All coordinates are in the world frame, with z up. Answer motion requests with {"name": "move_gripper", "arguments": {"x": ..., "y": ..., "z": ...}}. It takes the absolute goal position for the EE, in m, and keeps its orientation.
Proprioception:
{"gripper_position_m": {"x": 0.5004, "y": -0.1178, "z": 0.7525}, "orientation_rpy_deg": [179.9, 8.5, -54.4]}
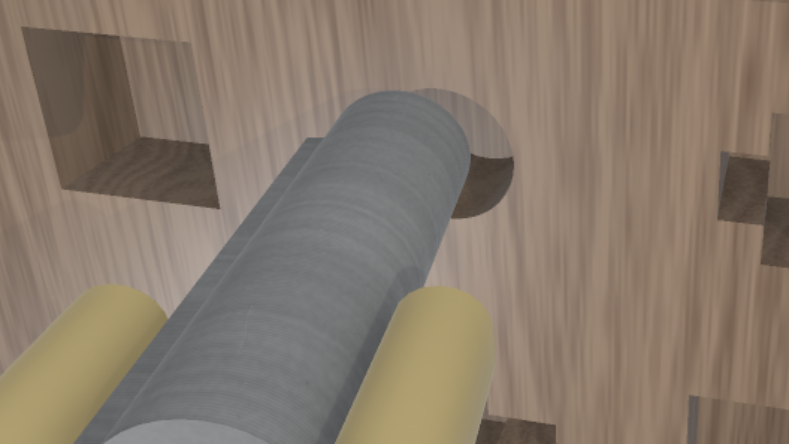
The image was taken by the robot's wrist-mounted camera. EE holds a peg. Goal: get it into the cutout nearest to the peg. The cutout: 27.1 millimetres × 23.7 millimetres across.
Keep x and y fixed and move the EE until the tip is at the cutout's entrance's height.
{"name": "move_gripper", "arguments": {"x": 0.5004, "y": -0.1178, "z": 0.7451}}
